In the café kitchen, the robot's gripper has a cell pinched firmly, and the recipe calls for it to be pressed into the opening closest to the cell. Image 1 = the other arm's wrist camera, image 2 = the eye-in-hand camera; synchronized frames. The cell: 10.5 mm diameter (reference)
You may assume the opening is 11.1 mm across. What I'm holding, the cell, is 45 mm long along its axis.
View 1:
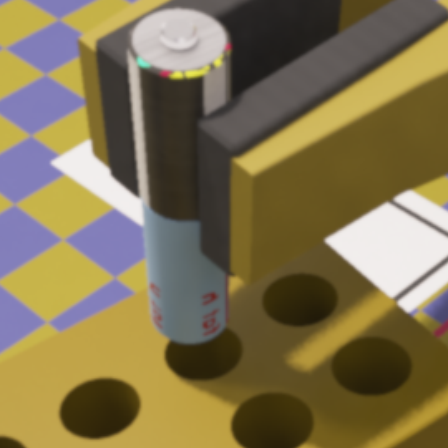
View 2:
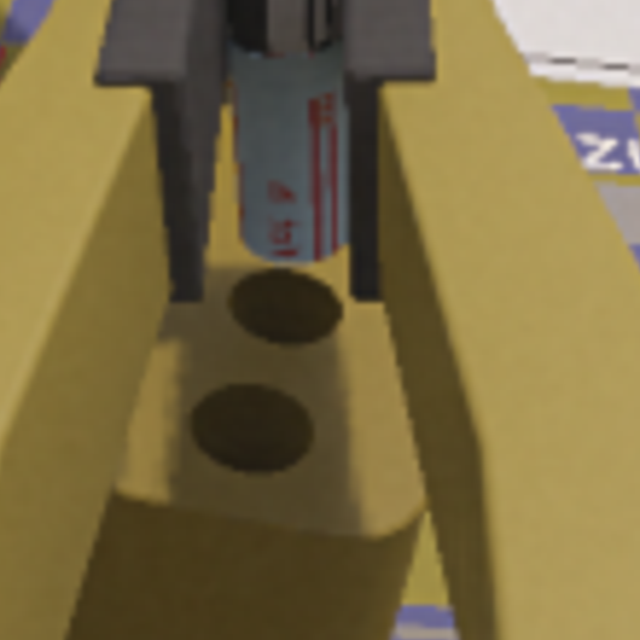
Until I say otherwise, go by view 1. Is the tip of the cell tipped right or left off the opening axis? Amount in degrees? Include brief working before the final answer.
Tip at [190, 314]
30 mm back along its center line: [183, 144]
If it were straight, that would be at [158, 124]
The difference has a component of 21.6 px right
At about 8.89 px/mm, that's 21.6 / 8.89 = 2.4 mm
Its back end leans asin(2.4 / 30) = 5° that way, so its tip points left
Final answer: left, 5°

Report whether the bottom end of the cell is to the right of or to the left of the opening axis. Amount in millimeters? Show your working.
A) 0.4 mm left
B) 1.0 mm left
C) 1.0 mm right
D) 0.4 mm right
Tip at [190, 314], opening at [203, 351]
Gap along the axis ≈ 8.2 mm
Pushed straight in, it lands at [197, 356]
Its miss has a component of 7.0 px left
Scale that way ≈ 7.17 px/mm
Offset = 7.0 / 7.17 = 1.0 mm
Final answer: B

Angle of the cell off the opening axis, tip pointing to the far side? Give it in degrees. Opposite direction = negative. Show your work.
Tip at [190, 314]
30 mm back along its center line: [183, 144]
If it were straight, that would be at [158, 124]
The difference has a component of 20.5 px to the near side
At about 5.34 px/mm, that's 20.5 / 5.34 = 3.8 mm
Its back end leans asin(3.8 / 30) = 7° that way, so its tip points to the far side
Final answer: 7

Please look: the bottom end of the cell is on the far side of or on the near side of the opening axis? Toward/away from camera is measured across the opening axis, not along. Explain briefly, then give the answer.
View 1: tip at [190, 314], opening at [203, 351]
View 2: tip at [295, 232], opening at [285, 305]
Let g be the gap along the axis, d the offset away from view 1's camera, and s the offset to the right in view 1
s ≈ -1.0 mm
In view 1 it looks 5.2 mm out along the axis: 0.7 g + 0.72 d = 5.2
In view 2 it looks 6.9 mm out along the axis: 0.74 g - 0.34 d - 0.58 s = 6.9
Solving: g = 8.2 mm, d = -0.7 mm
Final answer: near side
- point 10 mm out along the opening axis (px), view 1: [195, 299]
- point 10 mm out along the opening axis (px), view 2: [297, 226]
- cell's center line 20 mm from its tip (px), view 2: [287, 53]
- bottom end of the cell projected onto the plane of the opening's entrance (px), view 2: [285, 297]
